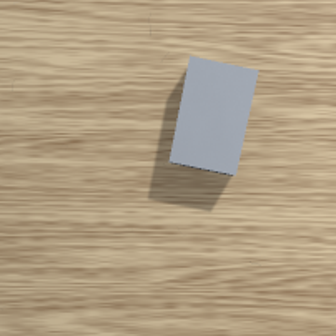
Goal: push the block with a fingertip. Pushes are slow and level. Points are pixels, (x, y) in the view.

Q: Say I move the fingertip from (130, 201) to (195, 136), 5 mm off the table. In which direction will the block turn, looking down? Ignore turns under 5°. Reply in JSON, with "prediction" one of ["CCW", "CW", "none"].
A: {"prediction": "none"}
